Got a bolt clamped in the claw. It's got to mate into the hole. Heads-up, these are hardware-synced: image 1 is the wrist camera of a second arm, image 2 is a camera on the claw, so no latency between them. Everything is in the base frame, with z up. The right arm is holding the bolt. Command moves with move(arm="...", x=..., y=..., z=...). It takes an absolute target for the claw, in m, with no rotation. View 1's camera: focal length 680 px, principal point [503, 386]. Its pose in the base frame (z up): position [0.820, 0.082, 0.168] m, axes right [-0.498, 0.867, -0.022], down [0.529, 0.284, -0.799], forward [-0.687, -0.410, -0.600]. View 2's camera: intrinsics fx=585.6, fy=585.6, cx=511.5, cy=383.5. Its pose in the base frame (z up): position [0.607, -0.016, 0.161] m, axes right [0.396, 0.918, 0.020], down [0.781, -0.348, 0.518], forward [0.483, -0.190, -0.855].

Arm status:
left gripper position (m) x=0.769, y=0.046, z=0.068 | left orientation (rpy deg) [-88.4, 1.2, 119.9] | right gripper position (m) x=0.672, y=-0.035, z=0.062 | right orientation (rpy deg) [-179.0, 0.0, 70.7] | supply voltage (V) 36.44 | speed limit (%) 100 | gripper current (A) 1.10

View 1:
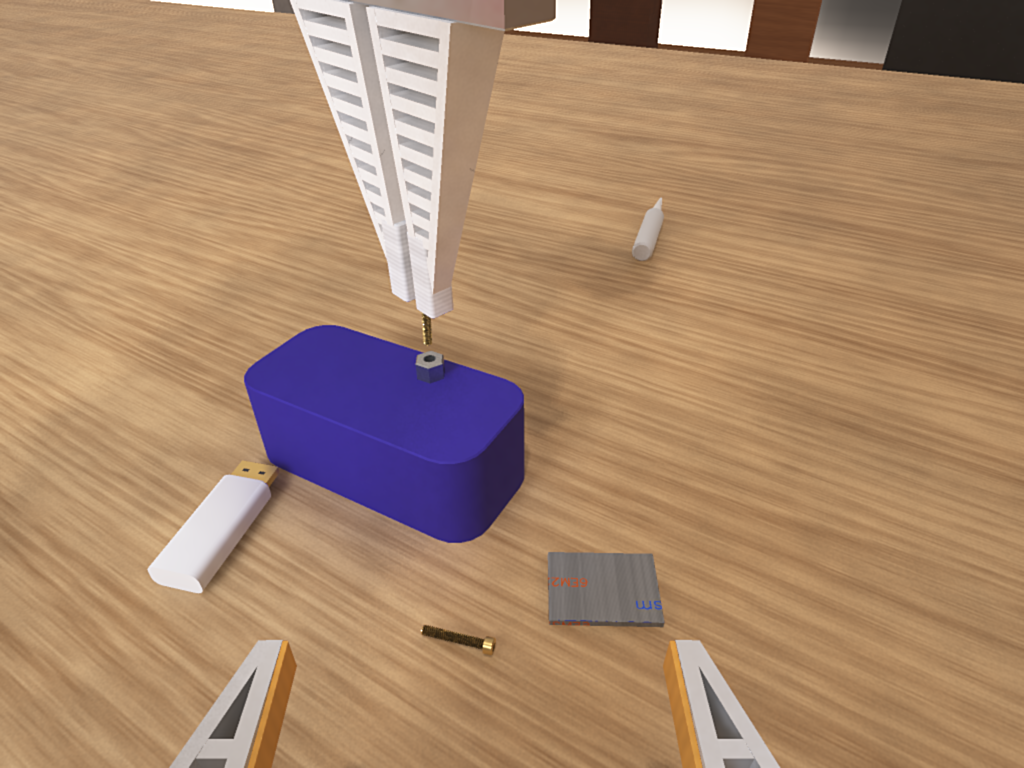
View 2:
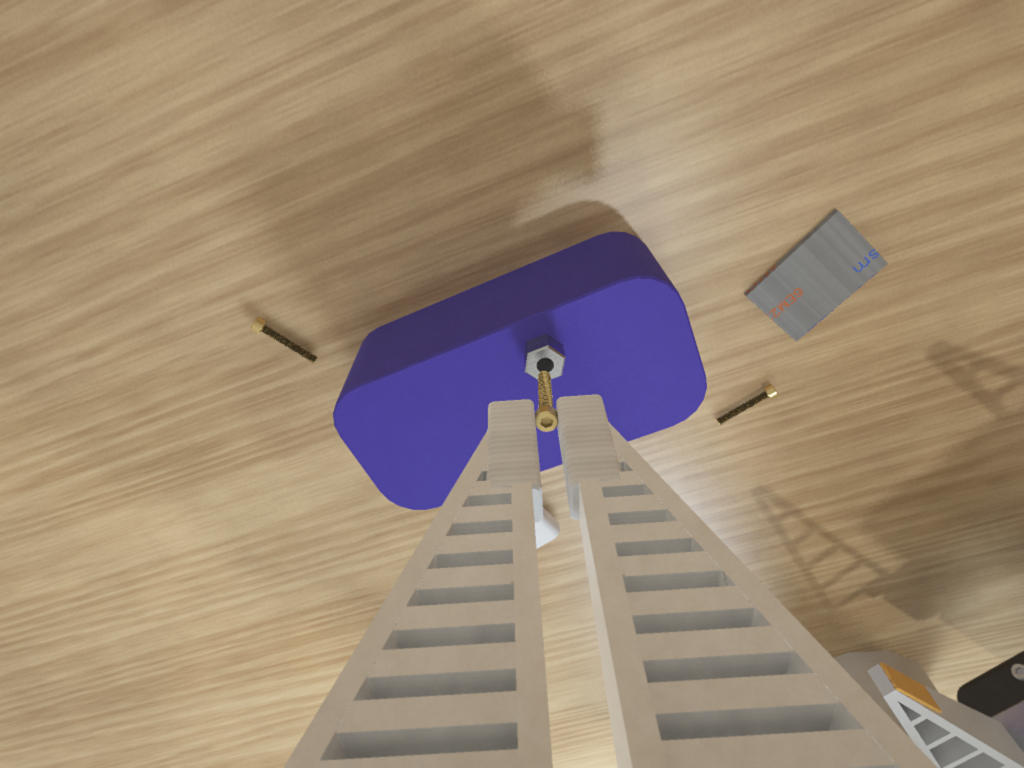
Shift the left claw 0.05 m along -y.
move(arm="left", x=0.769, y=-0.004, z=0.068)
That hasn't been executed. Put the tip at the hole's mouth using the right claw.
move(arm="right", x=0.672, y=-0.035, z=0.057)
